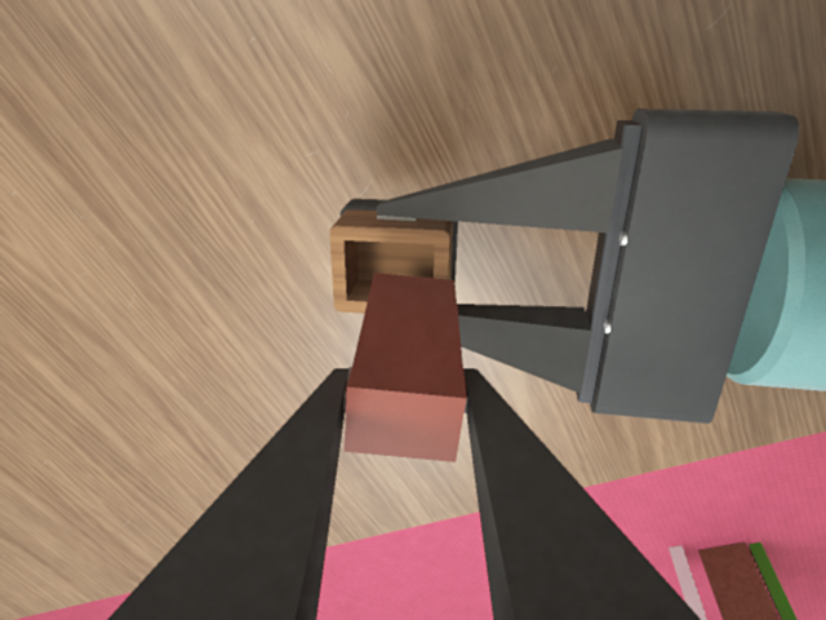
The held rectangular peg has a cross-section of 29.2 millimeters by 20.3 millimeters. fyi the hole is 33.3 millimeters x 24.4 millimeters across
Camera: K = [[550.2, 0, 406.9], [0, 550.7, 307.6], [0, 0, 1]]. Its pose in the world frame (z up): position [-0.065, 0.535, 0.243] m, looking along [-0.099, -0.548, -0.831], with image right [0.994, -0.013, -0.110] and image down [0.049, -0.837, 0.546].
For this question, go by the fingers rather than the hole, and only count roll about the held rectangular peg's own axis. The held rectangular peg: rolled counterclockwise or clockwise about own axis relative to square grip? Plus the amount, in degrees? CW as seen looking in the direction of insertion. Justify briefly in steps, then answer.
Across its tip, its midline runs from (372,297) to (451,305)
Square in the fingers, that would run from (372,300) to (451,302)
So it's rolled about 5° clockwise
Final answer: Clockwise, 5°
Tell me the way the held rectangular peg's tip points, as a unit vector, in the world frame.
[-0.07, -0.12, -0.99]
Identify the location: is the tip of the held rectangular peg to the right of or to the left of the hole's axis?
Right
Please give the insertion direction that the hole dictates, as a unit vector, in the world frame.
[0.03, -0.13, -0.99]
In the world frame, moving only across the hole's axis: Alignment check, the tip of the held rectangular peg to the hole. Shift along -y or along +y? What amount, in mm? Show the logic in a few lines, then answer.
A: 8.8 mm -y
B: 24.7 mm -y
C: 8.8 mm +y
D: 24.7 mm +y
Move right ≈ -11.5 mm, along [0.95, -0.32, 0.07]
Move to the far side ≈ -5.4 mm, along [-0.32, -0.94, 0.11]
y: -11.5 × -0.32 + -5.4 × -0.94 = 8.8 mm
Final answer: C
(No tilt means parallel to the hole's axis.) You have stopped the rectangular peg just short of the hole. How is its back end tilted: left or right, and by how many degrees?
Right, 6°
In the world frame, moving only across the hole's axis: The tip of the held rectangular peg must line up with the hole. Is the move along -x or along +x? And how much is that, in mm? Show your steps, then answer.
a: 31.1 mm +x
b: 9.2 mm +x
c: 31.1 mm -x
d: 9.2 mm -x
Move right ≈ -11.5 mm, along [0.95, -0.32, 0.07]
Move to the far side ≈ -5.4 mm, along [-0.32, -0.94, 0.11]
x: -11.5 × 0.95 + -5.4 × -0.32 = -9.2 mm
Final answer: d
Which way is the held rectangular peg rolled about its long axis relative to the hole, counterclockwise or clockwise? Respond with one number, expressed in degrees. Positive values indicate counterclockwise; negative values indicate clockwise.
-5
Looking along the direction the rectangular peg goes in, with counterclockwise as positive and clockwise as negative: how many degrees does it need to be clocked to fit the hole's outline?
5°
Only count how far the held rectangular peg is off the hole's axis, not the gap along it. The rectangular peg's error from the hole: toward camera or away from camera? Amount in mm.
Away from camera, 5.4 mm.
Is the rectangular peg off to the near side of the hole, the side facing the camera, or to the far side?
far
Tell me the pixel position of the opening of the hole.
(389,273)
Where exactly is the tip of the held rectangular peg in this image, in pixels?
(411,301)
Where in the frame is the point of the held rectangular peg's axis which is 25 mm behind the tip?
(409,334)
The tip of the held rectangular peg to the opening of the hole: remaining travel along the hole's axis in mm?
4.3 mm
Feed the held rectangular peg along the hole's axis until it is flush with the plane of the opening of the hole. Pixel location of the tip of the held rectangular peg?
(413,296)
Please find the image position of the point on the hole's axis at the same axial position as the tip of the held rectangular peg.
(387,278)
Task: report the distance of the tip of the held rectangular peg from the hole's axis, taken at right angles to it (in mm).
12.7 mm
